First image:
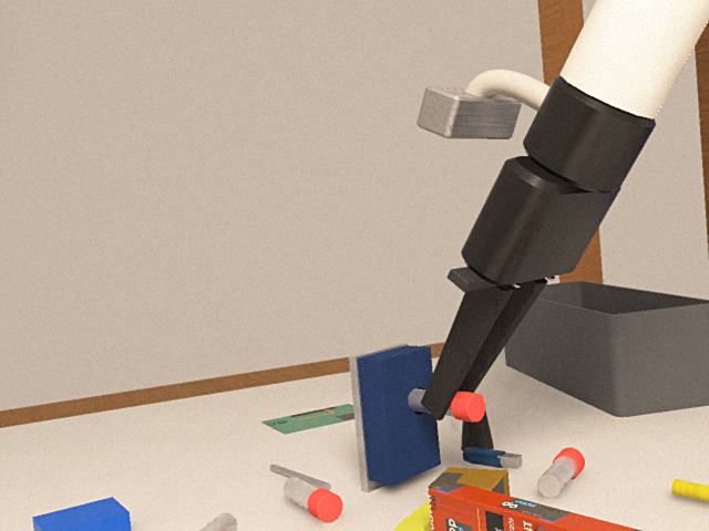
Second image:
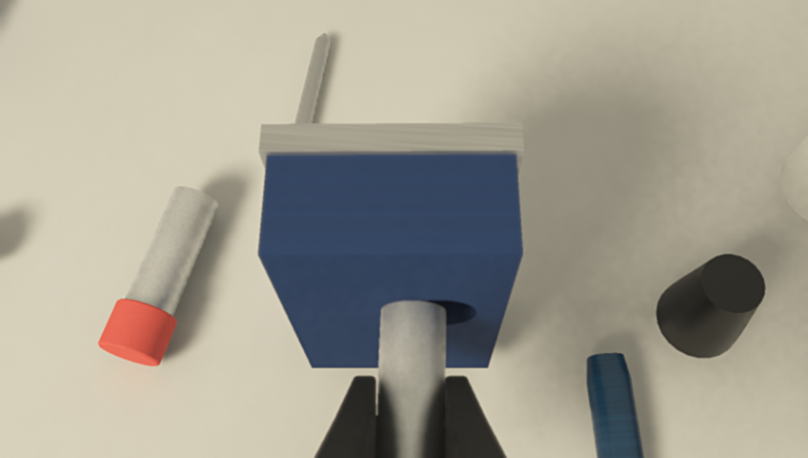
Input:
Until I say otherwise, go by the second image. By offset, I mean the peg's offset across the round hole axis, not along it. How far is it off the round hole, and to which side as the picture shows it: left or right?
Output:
5.0 mm to the left
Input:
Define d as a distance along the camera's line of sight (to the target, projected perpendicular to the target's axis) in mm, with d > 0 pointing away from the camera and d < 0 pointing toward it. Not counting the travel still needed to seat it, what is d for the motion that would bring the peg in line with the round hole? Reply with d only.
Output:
2.1
